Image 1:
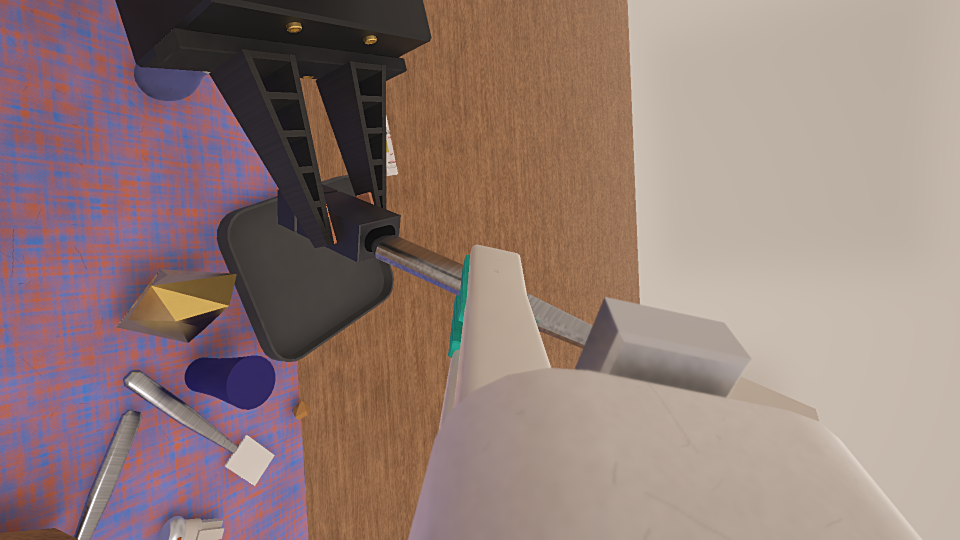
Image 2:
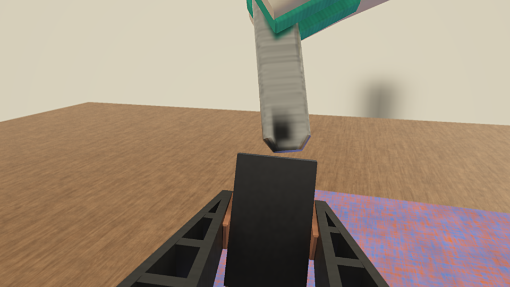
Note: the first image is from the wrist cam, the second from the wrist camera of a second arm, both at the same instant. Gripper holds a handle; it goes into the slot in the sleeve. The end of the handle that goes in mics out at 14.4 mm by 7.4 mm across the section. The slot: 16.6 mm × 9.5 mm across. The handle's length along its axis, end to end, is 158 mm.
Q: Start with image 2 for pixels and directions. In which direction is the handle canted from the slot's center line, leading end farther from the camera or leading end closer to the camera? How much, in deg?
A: Closer, 6 deg
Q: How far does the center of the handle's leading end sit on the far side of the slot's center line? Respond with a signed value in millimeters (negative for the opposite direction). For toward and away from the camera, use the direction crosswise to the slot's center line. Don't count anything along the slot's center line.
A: +0.6
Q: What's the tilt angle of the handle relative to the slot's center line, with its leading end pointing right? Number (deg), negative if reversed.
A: +10
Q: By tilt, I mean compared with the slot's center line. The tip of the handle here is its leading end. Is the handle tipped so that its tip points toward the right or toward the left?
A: Its tip points toward the right.
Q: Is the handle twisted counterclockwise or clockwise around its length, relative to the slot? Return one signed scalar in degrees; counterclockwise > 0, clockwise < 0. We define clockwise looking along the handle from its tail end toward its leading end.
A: +2
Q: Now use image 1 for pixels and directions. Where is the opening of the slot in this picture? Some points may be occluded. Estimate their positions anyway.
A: [380, 238]
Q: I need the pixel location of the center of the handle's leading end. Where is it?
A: [378, 242]
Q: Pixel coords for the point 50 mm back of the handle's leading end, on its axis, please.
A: [494, 295]
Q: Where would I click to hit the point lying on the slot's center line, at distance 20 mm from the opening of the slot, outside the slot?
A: [419, 255]
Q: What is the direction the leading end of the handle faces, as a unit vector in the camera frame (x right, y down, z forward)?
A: [-0.88, -0.38, 0.28]
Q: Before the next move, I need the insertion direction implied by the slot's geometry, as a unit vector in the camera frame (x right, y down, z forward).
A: [-0.81, -0.34, 0.47]
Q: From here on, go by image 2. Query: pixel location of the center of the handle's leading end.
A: [287, 151]
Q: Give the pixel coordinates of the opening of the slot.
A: [277, 156]
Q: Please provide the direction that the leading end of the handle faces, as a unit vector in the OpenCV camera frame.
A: [0.07, 0.98, -0.18]
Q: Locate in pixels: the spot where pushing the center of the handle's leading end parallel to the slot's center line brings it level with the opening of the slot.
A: [287, 157]
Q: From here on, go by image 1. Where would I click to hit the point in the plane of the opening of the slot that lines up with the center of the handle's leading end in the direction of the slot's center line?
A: [374, 241]
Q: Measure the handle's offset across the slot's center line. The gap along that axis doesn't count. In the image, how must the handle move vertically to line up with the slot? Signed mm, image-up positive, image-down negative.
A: +1.9 mm
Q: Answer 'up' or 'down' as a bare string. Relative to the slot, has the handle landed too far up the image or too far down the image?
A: down
